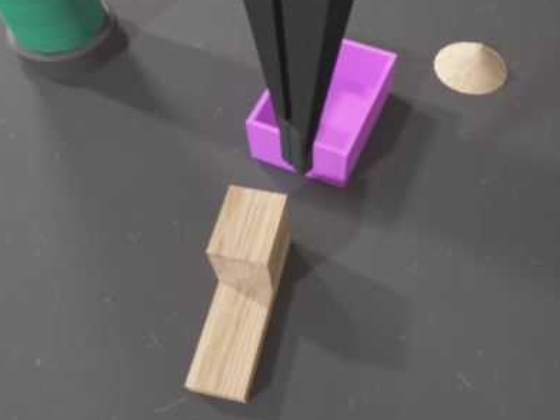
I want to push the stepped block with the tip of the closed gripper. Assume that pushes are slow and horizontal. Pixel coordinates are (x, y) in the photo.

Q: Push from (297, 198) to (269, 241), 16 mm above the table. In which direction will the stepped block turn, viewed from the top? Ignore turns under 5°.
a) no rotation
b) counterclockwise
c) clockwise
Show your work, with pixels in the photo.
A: In the photo, it goes mostly down.
The center of mass is at (247, 270). Projected to the push's height, it's at (248, 274).
The push's line passes through the center of mass.
Pushing down, through the center of mass, slides it with almost no turn.
Answer: a
